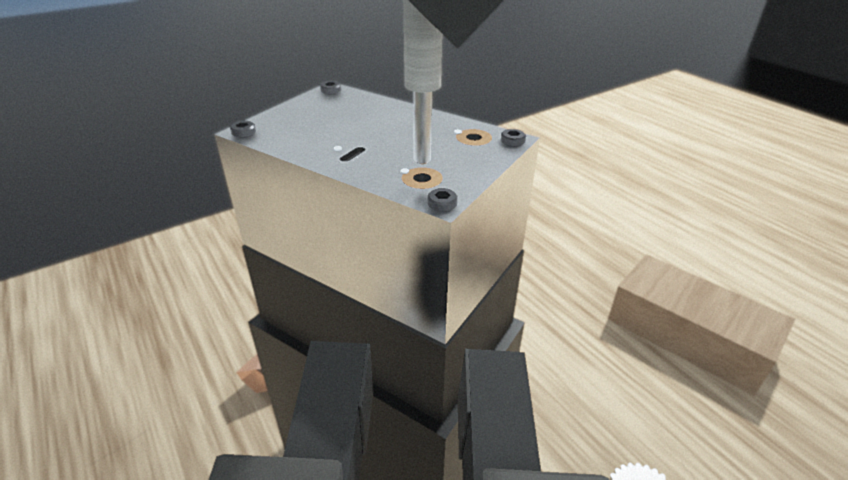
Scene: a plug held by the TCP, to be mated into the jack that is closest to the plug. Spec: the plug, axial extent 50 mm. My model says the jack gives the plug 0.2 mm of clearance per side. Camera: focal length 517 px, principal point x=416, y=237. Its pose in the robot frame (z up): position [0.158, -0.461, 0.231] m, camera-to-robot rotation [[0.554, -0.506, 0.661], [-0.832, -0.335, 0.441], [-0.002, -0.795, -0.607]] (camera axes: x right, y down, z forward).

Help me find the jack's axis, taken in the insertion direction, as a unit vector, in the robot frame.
[0.00, 0.00, -1.00]

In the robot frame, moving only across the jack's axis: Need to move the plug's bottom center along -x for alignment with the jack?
No

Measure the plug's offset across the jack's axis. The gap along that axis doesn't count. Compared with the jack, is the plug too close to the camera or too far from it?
Too close

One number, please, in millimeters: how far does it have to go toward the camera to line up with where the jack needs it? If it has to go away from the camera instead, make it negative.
-1.0 mm

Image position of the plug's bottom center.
x=422, y=161

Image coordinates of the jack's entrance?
x=422, y=177

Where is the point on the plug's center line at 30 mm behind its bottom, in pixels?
x=423, y=25

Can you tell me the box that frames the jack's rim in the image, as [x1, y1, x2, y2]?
[412, 173, 431, 182]

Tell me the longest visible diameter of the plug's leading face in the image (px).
12 px

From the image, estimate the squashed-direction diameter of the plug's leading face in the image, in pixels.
6 px

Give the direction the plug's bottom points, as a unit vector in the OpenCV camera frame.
[0.00, 0.79, 0.61]

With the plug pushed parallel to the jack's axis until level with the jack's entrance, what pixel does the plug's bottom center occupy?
x=422, y=180

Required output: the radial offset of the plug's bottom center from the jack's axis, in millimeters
1.0 mm
